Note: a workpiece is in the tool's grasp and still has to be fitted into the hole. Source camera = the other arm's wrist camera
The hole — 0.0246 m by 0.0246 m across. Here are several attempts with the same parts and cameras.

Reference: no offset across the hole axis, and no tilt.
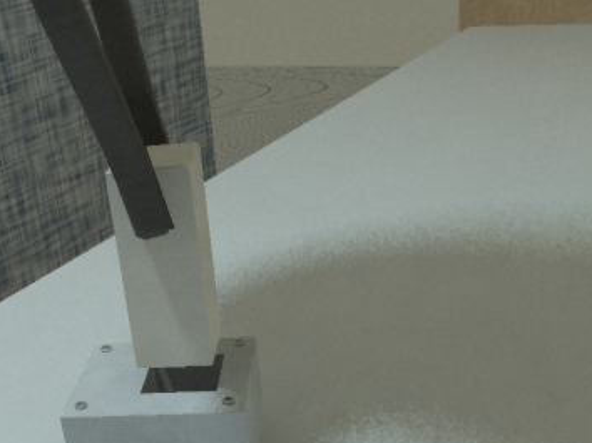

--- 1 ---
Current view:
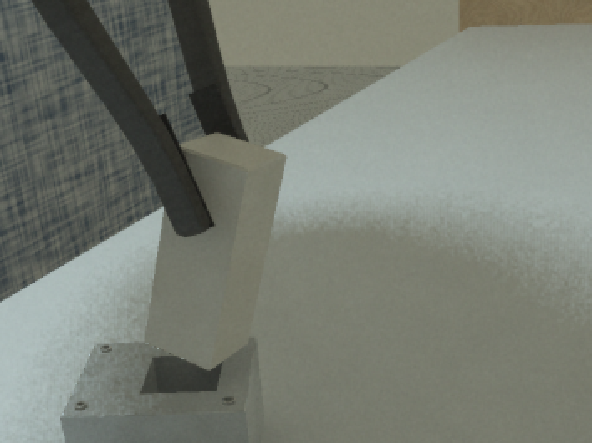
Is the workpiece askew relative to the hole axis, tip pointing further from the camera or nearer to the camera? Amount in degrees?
further, 3°
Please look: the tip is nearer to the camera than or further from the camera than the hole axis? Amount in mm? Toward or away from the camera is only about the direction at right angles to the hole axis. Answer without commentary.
nearer, 3.5 mm
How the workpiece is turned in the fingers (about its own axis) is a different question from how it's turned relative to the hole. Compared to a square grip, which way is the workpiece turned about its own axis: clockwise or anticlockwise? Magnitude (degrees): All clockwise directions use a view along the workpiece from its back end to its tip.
clockwise, 2°
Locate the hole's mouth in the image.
(183, 373)
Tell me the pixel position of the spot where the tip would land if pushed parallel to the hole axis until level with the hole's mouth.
(200, 376)
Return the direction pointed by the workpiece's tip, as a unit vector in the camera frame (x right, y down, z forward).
[-0.15, 0.86, 0.48]
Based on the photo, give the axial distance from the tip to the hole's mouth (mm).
11.4 mm

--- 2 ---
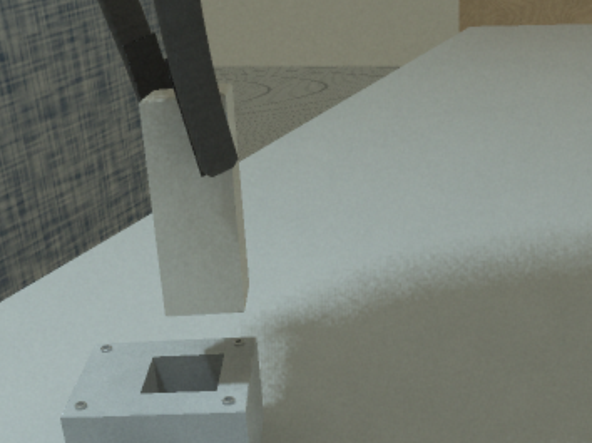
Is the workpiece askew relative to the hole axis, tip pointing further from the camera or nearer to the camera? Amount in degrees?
nearer, 5°
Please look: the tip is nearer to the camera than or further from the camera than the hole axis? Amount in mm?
nearer, 2.2 mm
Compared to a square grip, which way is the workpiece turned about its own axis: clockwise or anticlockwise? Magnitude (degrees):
clockwise, 29°
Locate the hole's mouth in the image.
(183, 373)
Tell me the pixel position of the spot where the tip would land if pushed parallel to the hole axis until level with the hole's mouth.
(217, 372)
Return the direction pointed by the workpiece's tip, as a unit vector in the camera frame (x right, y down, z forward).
[0.11, 0.92, 0.38]
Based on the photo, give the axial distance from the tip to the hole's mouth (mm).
25.0 mm

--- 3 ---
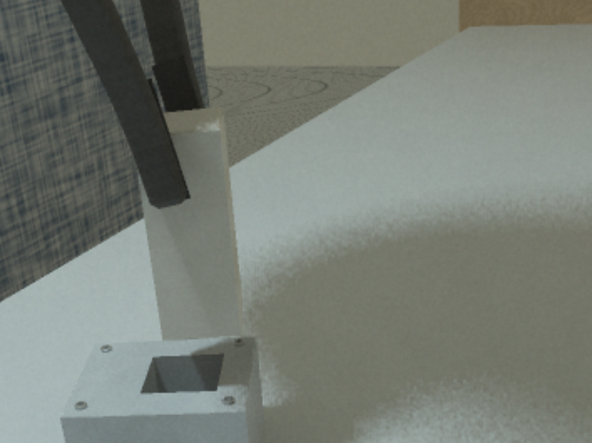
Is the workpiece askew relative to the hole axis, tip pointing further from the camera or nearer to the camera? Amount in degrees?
further, 1°
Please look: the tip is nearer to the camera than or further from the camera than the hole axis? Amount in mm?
nearer, 1.8 mm
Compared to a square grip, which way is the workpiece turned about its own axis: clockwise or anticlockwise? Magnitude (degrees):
anticlockwise, 14°
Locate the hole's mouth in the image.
(183, 373)
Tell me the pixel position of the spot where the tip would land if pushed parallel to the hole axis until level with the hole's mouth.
(210, 372)
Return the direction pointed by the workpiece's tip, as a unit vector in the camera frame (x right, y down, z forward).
[0.12, 0.87, 0.47]
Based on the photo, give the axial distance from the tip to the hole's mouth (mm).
18.2 mm

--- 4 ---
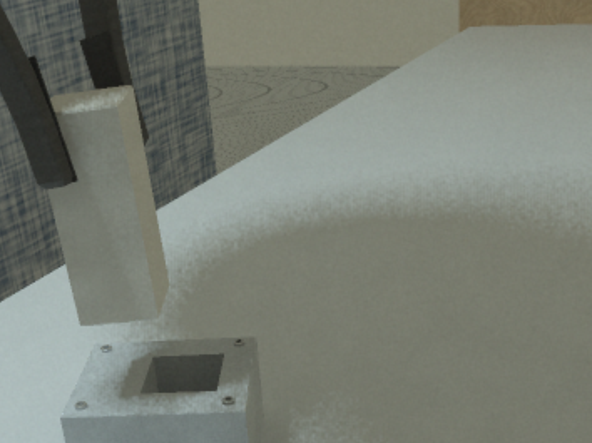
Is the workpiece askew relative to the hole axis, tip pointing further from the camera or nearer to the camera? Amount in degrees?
0°
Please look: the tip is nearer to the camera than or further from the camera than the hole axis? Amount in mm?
nearer, 3.3 mm
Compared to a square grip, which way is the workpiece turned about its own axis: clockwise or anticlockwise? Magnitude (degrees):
anticlockwise, 25°
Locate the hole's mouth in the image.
(183, 373)
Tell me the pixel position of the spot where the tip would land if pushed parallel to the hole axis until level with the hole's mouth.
(139, 384)
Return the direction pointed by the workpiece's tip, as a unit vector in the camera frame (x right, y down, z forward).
[0.16, 0.87, 0.46]
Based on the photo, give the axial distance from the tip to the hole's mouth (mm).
27.8 mm

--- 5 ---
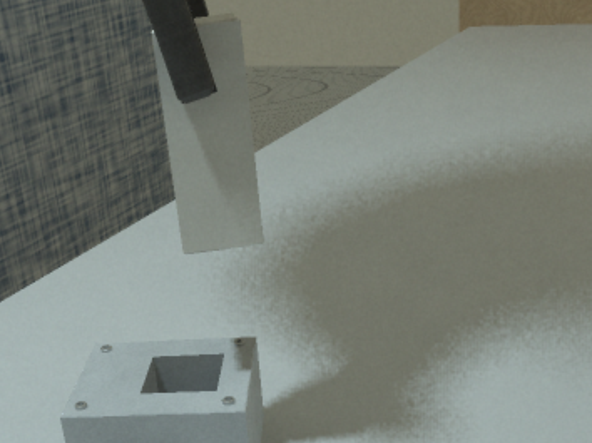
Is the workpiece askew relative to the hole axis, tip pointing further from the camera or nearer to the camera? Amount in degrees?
nearer, 4°
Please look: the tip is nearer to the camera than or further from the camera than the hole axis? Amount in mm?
further, 3.8 mm
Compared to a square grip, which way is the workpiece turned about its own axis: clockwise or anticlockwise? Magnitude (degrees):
anticlockwise, 9°
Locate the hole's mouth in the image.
(183, 373)
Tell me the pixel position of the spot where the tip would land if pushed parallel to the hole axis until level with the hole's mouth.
(235, 361)
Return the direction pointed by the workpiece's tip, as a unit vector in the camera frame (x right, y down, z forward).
[0.13, 0.91, 0.40]
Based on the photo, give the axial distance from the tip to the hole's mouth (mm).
43.0 mm

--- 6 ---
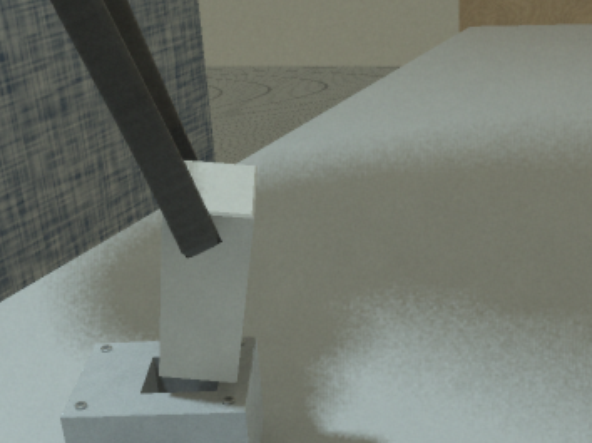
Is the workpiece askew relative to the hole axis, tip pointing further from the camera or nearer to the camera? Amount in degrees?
further, 18°
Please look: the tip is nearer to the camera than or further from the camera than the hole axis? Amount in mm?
nearer, 4.6 mm
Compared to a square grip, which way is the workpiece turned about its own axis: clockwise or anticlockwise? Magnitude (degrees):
anticlockwise, 3°
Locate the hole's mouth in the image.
(183, 373)
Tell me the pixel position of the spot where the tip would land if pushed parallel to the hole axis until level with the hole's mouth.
(203, 377)
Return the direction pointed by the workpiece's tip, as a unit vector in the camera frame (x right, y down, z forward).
[-0.04, 0.71, 0.71]
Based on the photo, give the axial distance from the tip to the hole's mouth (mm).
8.6 mm

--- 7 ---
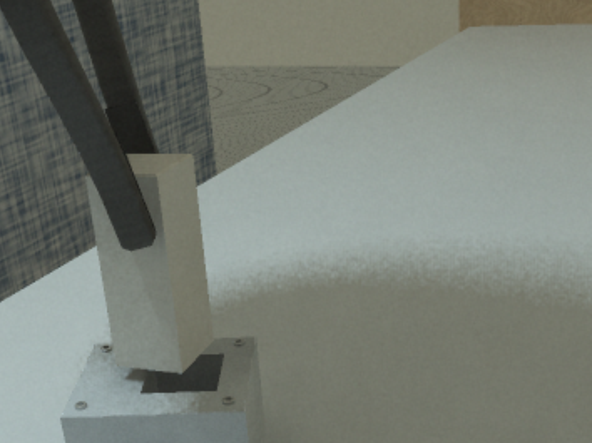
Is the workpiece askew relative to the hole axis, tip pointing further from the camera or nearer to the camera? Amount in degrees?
nearer, 2°
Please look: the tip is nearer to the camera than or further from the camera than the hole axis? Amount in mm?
further, 5.2 mm
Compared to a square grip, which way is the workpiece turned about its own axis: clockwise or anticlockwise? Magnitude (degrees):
clockwise, 18°
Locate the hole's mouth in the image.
(183, 373)
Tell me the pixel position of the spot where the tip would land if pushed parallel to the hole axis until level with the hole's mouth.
(167, 367)
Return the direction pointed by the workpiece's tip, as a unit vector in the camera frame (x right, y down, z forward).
[0.11, 0.90, 0.42]
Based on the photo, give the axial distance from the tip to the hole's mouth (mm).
4.8 mm
